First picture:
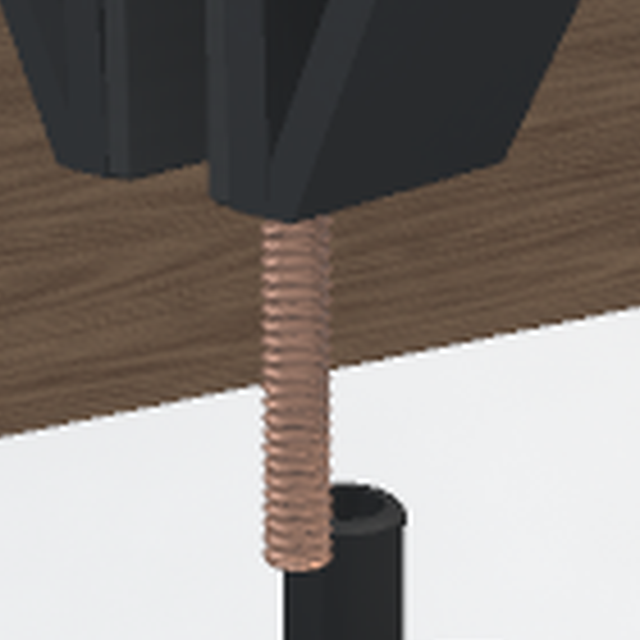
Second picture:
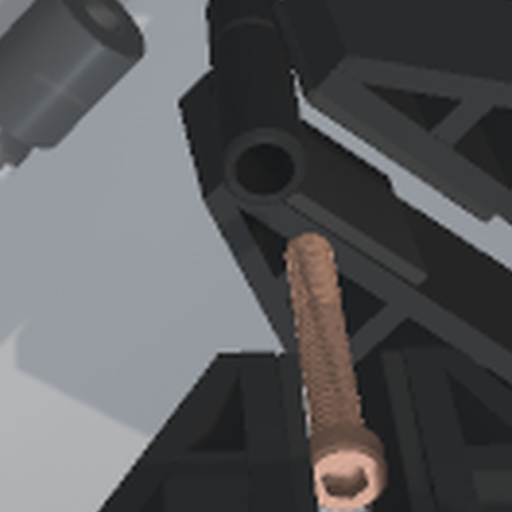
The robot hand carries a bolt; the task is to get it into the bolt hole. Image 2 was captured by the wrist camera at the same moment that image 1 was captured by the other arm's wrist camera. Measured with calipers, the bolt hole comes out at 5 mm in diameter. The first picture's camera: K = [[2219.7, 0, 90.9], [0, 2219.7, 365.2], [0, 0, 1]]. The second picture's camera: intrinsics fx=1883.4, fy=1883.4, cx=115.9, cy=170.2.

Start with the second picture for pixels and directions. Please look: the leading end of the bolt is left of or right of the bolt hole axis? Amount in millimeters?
Right, 2.7 mm
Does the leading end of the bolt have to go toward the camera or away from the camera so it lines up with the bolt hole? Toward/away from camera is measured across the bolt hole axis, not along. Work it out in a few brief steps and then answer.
The second picture: tip at (308, 251), bolt hole at (264, 169)
The first picture: tip at (297, 559), bolt hole at (344, 503)
Let g be the gap along the axis, d the offset away from the second picture's camera, and s the offset to the right in the second picture
s ≈ 2.7 mm
In the second picture it looks 7.4 mm out along the axis: 0.51 g + 0.86 d - 0.01 s = 7.4
In the first picture it looks -3.2 mm out along the axis: 0.92 g - 0.32 d - 0.22 s = -3.2
Solving: g = 0.1 mm, d = 8.6 mm
Answer: Toward
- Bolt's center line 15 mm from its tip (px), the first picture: (296, 311)
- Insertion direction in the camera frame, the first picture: [0.03, 0.94, 0.33]
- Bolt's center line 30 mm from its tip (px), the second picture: (344, 477)
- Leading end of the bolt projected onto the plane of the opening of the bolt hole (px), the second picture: (308, 250)
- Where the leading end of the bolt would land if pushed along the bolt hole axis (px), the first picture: (297, 561)
